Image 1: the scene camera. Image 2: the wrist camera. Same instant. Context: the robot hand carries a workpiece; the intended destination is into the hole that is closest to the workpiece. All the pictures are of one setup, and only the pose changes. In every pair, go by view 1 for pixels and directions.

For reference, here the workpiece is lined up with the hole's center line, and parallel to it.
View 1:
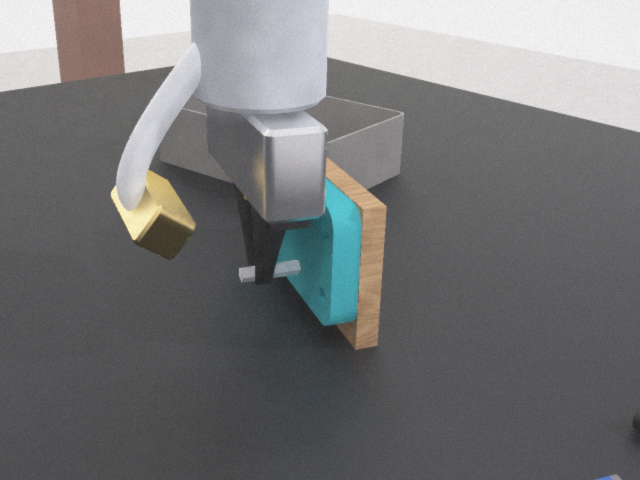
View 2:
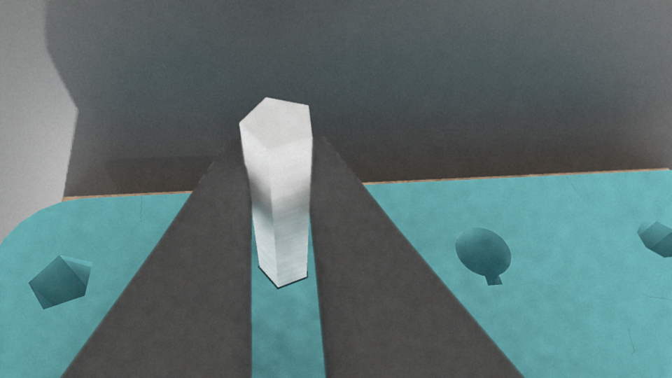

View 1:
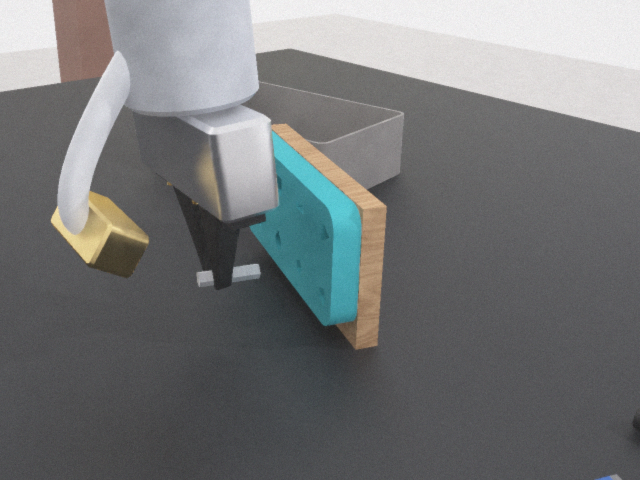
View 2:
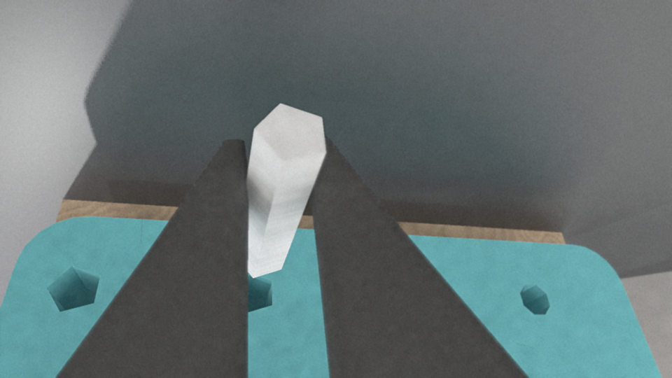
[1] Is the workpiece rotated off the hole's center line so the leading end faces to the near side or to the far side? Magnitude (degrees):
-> 0°

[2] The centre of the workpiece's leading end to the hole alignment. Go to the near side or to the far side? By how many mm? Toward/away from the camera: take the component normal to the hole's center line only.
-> 2 mm to the far side

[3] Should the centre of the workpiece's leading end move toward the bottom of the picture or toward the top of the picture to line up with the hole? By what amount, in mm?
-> 1 mm down

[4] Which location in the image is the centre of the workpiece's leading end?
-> x=258, y=270

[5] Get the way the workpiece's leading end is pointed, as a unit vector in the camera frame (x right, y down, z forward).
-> [0.93, -0.13, 0.34]

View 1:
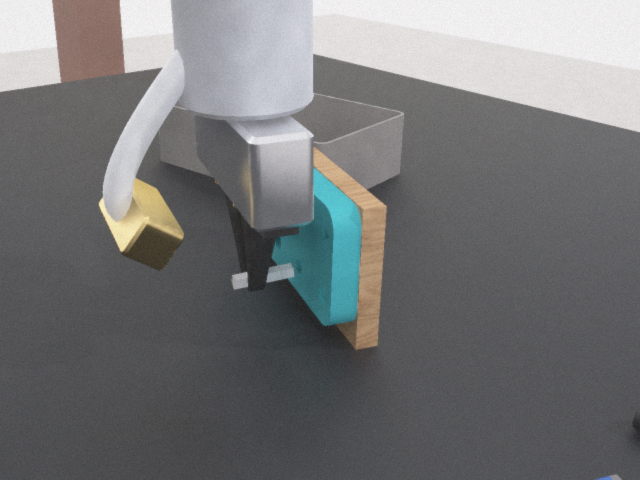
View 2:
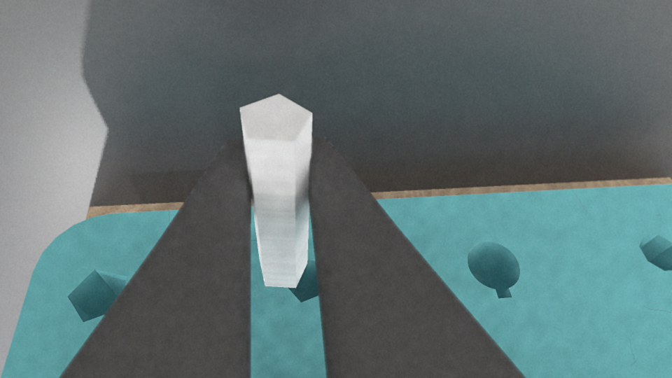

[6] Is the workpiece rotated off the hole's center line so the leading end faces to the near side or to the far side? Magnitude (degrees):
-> 2° to the near side

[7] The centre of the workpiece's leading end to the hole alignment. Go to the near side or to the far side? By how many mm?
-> 4 mm to the far side

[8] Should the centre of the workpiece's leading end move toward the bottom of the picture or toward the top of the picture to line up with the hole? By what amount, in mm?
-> 2 mm up

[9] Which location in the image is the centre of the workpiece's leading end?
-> x=291, y=270

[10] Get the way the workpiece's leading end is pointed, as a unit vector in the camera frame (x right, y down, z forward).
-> [0.93, -0.19, 0.32]
